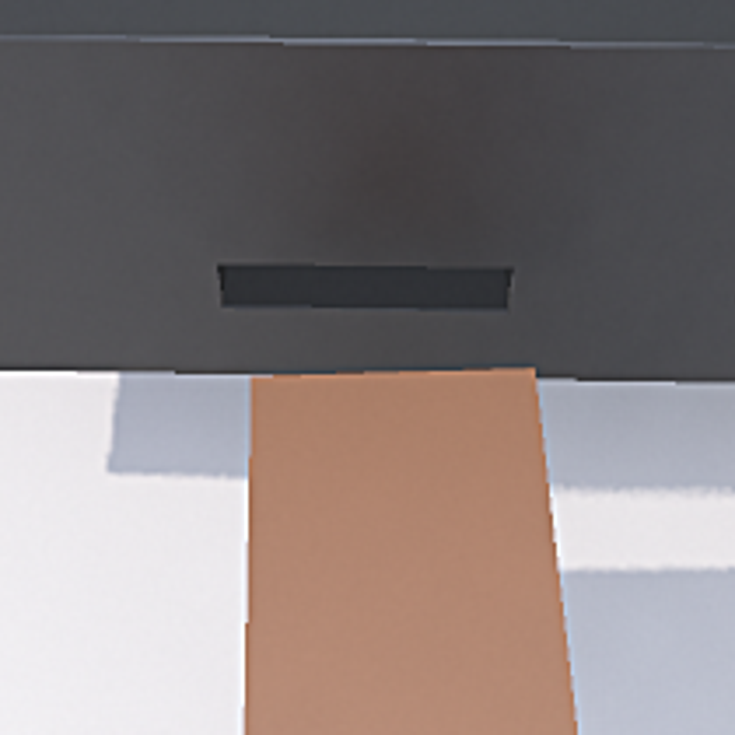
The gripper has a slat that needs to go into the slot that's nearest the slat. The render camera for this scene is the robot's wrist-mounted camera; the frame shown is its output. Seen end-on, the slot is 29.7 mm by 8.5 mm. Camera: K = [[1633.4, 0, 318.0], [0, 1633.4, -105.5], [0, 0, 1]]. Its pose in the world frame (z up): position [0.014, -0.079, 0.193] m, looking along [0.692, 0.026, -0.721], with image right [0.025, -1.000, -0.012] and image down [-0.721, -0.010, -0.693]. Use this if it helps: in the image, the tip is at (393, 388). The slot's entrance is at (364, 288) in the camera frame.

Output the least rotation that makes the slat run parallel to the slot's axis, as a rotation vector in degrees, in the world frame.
[0, -2, -2]

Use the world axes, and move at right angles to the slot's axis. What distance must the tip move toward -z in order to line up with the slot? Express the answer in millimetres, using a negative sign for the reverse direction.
-2.8

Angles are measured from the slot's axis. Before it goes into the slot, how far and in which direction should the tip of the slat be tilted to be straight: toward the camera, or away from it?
2° toward the camera
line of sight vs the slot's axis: 60°

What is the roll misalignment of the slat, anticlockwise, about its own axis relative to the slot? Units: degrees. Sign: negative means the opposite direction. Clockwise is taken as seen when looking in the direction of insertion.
1

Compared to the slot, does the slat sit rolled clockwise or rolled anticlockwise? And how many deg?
anticlockwise, 1°

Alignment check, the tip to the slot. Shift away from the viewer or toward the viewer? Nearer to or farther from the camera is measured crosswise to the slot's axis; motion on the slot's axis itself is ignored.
toward

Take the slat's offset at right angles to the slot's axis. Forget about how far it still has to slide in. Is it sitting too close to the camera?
No
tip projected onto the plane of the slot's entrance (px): (392, 303)
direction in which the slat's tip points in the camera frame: [-0.01, -0.69, 0.72]
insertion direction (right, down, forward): [0.03, -0.72, 0.69]
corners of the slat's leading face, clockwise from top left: (251, 374), (535, 367), (531, 401), (255, 409)
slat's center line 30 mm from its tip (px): (408, 704)

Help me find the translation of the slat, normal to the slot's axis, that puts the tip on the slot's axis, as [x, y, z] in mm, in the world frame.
[0.0, 2.9, 2.8]
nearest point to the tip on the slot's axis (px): (364, 374)

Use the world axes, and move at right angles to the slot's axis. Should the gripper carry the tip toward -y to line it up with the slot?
no
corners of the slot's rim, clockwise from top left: (218, 264), (512, 269), (506, 312), (222, 307)

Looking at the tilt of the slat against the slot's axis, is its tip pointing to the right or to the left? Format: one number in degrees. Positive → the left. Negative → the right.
2
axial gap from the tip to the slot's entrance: 9.5 mm
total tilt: 3°
